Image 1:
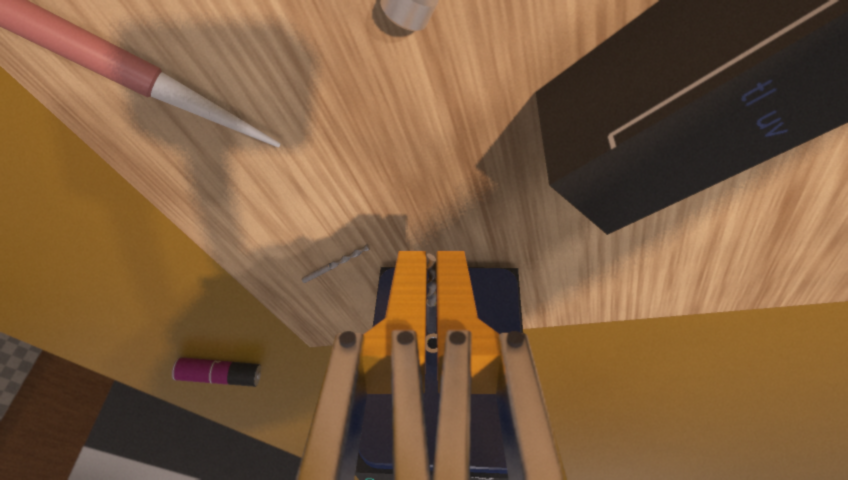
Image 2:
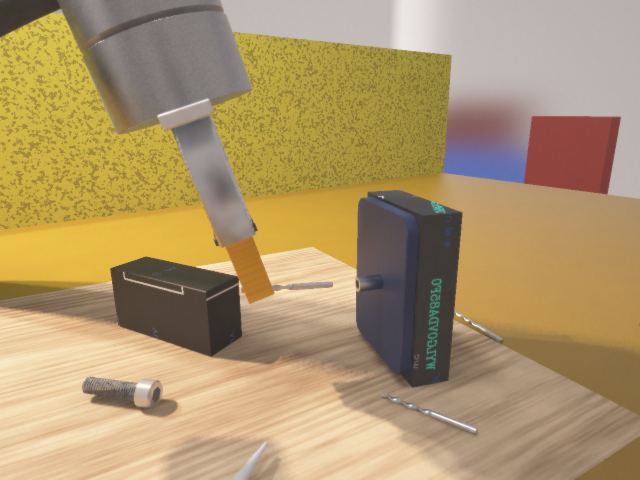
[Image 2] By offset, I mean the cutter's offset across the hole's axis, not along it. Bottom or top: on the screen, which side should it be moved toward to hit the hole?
bottom
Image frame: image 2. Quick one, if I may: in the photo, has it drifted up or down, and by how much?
Up, 1.9 mm
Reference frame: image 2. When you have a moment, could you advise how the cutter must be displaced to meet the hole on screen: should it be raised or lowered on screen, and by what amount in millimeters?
Lowered, 1.9 mm
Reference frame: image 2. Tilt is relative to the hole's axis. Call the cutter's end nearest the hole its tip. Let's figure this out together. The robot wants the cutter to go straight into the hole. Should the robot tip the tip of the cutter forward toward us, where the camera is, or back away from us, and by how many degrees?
Back away from us, 2 degrees.
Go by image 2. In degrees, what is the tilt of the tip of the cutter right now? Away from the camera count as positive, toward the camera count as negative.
-2°
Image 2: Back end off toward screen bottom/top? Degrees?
Toward screen top, 3°
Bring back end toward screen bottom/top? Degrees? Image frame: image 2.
Toward screen bottom, 3°
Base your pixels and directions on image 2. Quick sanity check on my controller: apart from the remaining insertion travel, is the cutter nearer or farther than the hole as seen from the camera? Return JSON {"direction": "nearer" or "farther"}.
{"direction": "nearer"}
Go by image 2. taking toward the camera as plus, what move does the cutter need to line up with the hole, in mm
-0.7 mm
